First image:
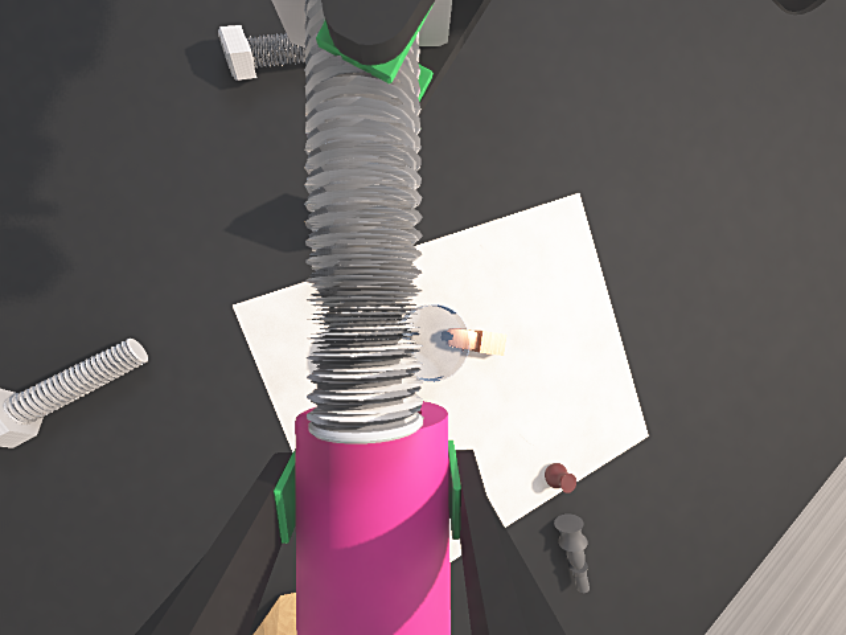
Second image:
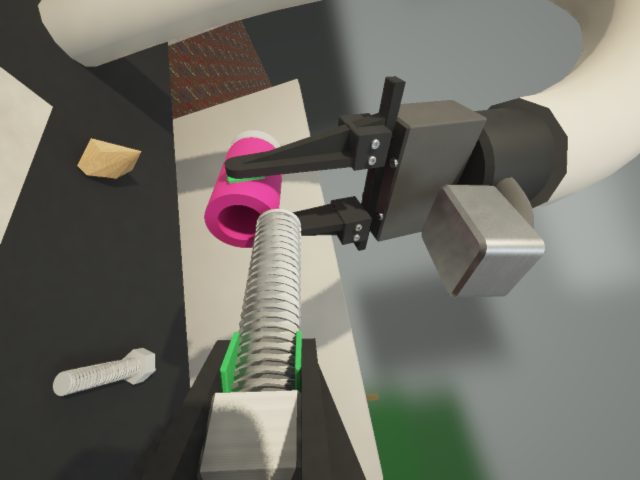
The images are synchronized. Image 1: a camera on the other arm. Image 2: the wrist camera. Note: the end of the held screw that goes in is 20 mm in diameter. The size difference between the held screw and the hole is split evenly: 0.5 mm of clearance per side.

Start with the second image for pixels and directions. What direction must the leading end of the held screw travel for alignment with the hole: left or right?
Left
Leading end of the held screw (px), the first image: (366, 426)
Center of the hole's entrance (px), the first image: (373, 413)
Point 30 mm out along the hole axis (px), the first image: (372, 275)
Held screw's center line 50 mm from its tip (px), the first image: (364, 137)
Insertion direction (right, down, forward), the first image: [0.01, 1.00, -0.01]
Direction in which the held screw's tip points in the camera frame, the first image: [0.01, 1.00, -0.01]
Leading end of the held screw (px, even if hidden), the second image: (279, 224)
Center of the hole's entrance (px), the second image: (241, 223)
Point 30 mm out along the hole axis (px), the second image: (229, 276)
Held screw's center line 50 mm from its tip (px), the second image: (270, 328)
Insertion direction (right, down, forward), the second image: [-0.05, -0.70, 0.71]
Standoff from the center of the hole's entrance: 1.7 mm
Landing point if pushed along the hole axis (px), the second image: (279, 222)
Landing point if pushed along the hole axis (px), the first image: (366, 436)
